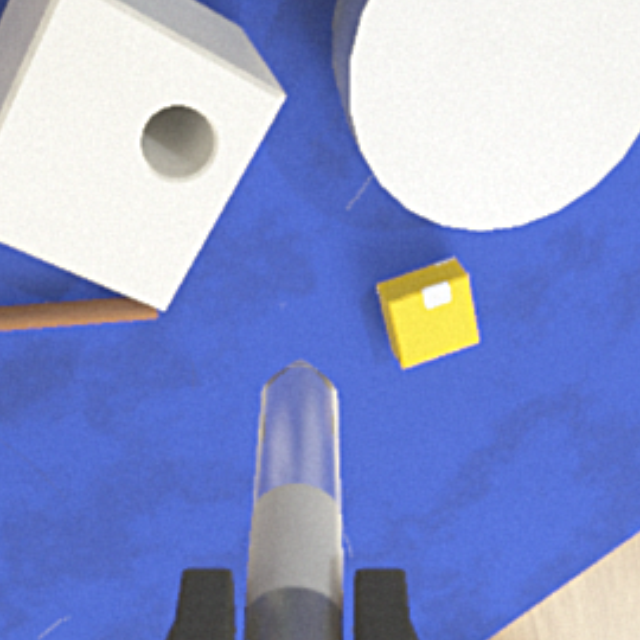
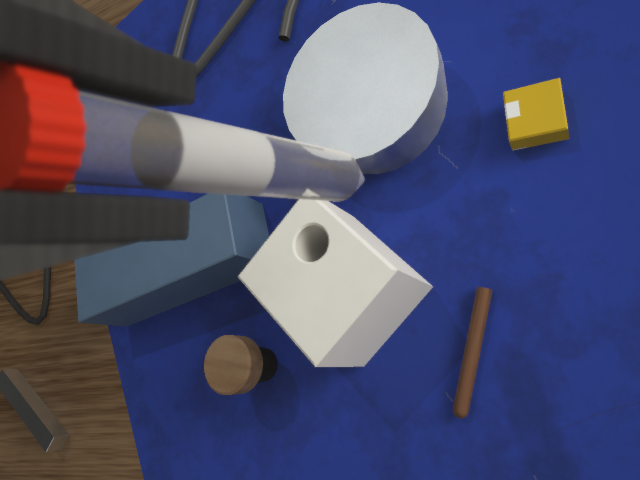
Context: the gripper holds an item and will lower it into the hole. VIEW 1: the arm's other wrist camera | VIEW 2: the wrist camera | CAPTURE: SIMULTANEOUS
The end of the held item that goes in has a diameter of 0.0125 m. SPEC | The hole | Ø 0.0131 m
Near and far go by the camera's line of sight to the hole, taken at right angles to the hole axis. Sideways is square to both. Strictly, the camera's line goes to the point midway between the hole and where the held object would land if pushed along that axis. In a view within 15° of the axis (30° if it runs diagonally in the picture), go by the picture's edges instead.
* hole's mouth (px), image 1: (178, 143)
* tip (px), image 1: (300, 367)
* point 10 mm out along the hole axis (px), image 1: (187, 165)
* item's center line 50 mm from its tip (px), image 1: (295, 541)
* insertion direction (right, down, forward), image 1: [-0.24, -0.61, 0.75]
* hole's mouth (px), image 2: (310, 243)
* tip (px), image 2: (359, 179)
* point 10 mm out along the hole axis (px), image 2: (295, 236)
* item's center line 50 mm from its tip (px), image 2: (231, 160)
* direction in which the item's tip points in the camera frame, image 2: [0.54, -0.03, 0.84]
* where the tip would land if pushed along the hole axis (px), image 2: (397, 209)
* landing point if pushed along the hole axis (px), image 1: (263, 286)
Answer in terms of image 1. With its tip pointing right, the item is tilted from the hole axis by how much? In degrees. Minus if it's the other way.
+12
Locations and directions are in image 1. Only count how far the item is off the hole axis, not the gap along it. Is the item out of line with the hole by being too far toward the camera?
No
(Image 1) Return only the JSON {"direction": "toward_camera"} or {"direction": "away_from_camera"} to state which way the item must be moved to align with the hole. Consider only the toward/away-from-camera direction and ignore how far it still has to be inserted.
{"direction": "toward_camera"}
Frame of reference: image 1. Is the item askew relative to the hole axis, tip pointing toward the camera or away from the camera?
away
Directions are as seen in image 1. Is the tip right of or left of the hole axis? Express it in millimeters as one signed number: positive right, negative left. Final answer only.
+3.7
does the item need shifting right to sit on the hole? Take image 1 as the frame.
no
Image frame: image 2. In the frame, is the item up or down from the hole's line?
It's up from the line in the frame.
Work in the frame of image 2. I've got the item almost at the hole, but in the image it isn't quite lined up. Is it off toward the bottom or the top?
top
